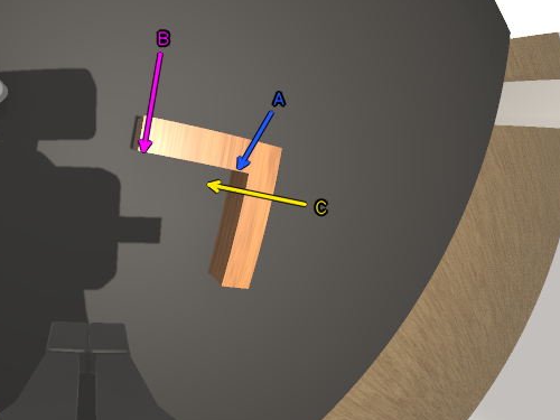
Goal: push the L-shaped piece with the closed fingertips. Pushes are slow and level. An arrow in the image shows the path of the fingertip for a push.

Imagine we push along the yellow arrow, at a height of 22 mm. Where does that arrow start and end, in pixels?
From [305, 204] to [209, 184]

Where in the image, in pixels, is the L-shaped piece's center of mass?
[223, 185]

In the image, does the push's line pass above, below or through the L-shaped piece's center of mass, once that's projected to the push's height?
Through it

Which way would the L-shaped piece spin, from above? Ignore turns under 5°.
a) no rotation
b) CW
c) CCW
a
